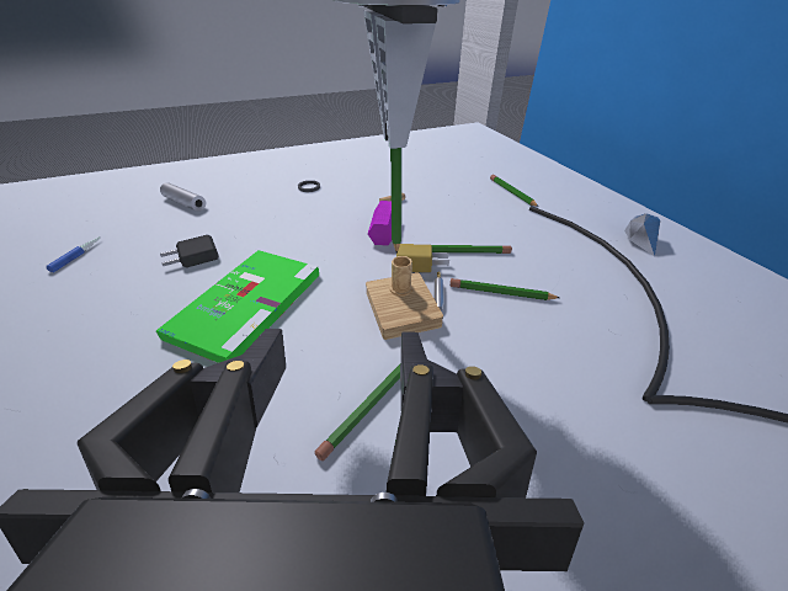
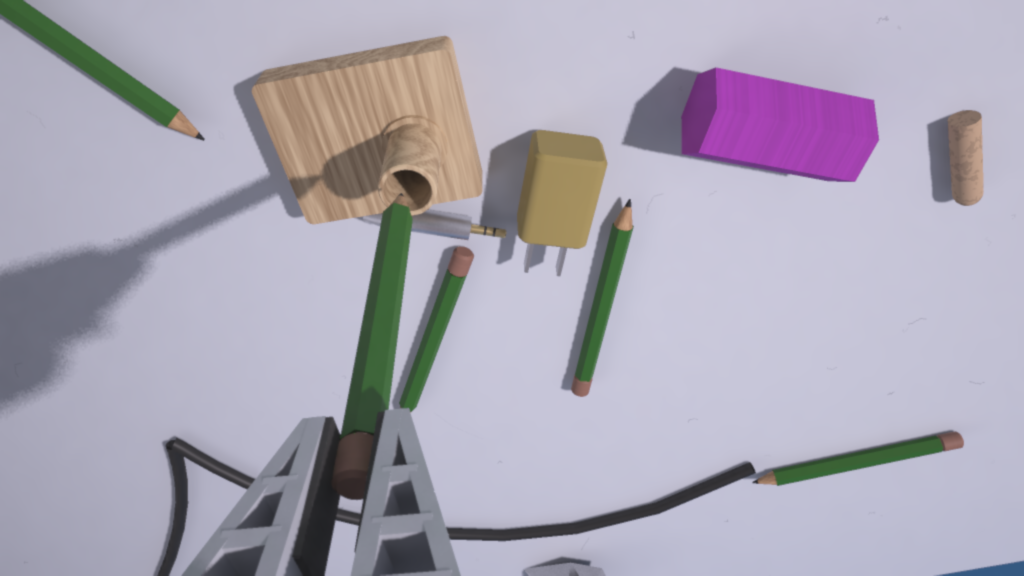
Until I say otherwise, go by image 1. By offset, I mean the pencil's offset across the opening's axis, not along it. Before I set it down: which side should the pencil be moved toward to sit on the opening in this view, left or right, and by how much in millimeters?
Right, 4.4 millimeters

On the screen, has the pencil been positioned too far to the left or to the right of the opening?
It has been positioned too far to the left.

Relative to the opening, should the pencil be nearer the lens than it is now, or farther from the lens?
Farther

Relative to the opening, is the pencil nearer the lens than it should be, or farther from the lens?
Nearer

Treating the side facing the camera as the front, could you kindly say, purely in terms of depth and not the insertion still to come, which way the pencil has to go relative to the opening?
Toward the back
